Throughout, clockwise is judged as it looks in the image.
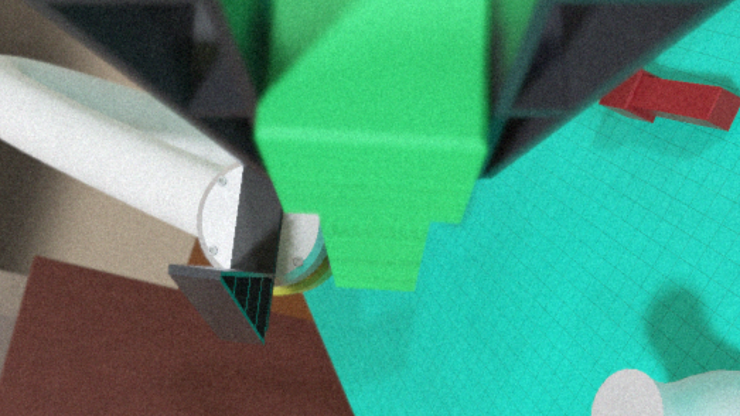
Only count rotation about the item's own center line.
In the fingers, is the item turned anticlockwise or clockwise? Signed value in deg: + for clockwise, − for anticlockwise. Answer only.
3.6
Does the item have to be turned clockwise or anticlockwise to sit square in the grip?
Anticlockwise
